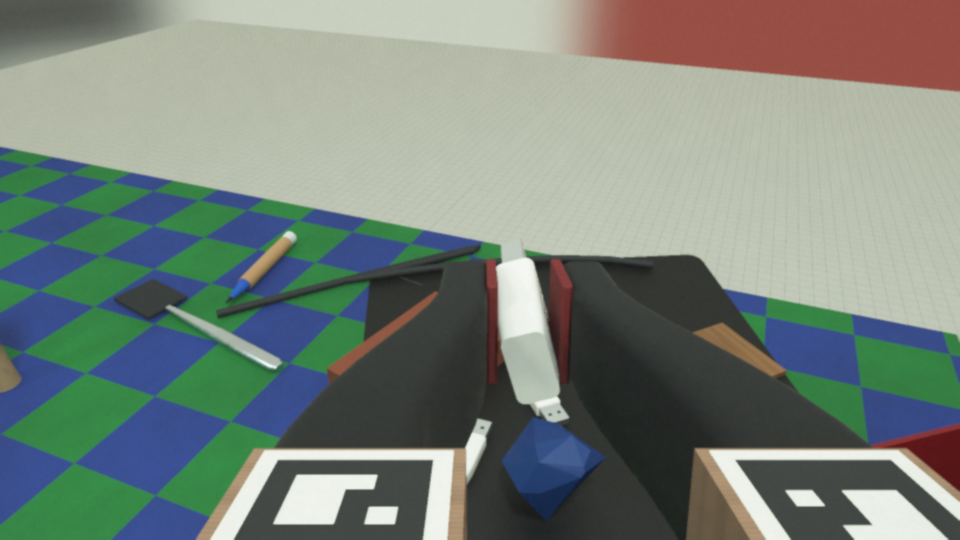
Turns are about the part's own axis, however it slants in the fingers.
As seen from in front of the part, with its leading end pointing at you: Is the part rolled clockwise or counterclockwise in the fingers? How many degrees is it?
Clockwise, 16°
